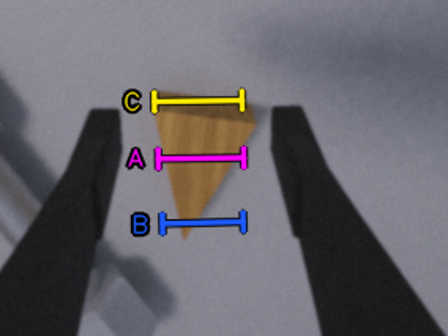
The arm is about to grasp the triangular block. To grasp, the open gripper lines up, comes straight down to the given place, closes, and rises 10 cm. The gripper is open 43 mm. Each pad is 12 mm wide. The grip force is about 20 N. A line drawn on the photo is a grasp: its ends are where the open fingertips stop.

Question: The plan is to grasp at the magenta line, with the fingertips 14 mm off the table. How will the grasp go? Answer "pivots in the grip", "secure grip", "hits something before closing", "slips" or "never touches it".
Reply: secure grip
